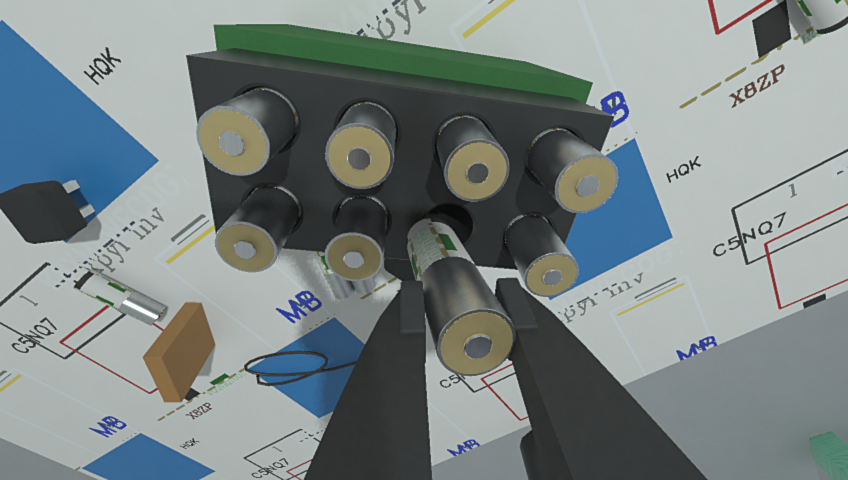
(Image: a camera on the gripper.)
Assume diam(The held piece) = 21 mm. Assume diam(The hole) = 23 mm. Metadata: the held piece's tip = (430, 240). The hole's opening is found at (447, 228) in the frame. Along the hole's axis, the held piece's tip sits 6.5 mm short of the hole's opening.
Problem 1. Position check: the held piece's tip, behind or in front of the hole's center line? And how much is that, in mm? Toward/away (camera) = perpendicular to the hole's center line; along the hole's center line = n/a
0.8 mm behind
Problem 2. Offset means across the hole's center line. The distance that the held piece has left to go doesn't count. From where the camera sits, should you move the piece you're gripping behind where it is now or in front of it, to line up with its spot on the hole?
In front
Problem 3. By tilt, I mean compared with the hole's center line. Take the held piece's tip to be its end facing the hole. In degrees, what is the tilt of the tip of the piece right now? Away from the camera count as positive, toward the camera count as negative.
+7°
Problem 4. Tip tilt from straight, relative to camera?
7° away from the camera.
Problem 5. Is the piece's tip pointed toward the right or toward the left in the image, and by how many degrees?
Toward the left, 7°
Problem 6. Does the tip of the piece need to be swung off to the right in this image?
Yes.
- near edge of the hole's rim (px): (444, 205)
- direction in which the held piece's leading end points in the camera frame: [-0.15, -0.37, 0.91]
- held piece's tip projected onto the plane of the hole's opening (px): (429, 233)
